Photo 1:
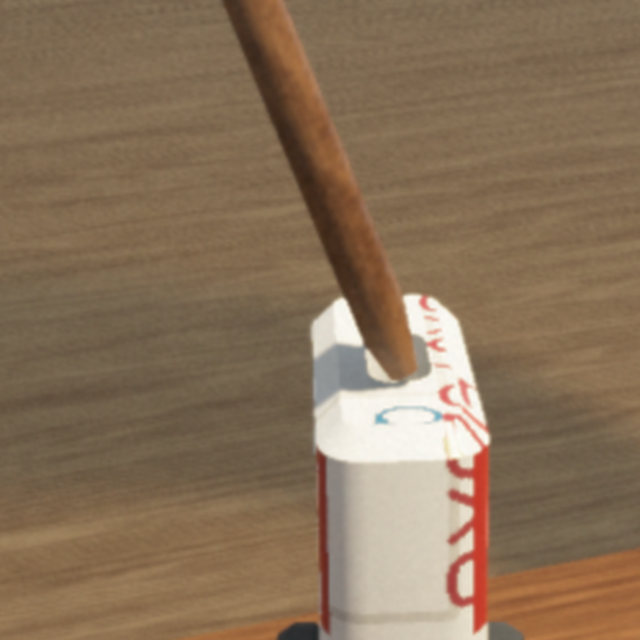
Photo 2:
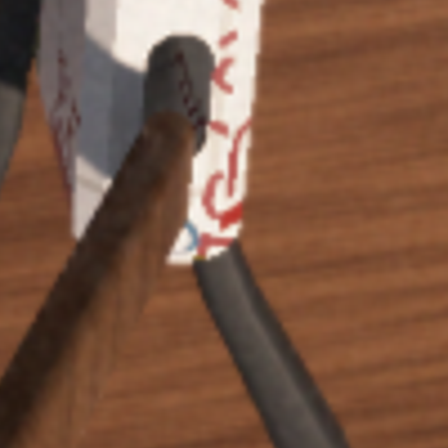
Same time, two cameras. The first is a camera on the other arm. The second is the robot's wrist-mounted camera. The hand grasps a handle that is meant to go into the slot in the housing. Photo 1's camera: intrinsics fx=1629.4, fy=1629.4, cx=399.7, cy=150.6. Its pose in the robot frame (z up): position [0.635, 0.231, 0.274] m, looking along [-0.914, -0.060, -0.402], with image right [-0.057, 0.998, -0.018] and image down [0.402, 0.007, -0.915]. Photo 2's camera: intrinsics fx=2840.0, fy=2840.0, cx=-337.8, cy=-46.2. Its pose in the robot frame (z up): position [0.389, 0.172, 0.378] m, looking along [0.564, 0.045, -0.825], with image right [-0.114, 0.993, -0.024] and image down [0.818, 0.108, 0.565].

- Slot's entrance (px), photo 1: [398, 355]
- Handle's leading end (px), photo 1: [402, 366]
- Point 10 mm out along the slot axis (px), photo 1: [397, 242]
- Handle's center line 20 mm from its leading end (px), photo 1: [311, 141]
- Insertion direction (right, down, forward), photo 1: [0.01, 0.97, 0.26]
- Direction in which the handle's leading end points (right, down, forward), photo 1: [0.36, 0.92, 0.17]
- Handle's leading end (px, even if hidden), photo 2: [176, 153]
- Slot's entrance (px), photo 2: [177, 99]
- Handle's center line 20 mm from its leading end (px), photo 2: [120, 258]
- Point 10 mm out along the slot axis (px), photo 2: [198, 164]
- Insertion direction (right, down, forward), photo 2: [0.01, -0.43, 0.90]
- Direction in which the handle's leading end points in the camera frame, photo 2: [0.36, -0.32, 0.88]
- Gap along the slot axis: 1 mm
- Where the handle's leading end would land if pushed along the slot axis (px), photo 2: [174, 148]
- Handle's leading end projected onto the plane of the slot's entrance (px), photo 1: [402, 375]
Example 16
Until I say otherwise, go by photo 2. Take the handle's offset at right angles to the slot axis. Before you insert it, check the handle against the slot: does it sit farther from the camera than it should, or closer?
Farther
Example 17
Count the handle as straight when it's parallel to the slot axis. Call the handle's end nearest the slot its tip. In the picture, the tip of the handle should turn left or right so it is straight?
left
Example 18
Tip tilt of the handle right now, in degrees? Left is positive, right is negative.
-17°
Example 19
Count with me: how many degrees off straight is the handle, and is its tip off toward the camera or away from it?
13 degrees, away from the camera.
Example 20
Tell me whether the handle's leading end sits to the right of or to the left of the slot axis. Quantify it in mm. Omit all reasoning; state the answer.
1 mm left
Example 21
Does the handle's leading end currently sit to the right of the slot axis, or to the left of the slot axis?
Left
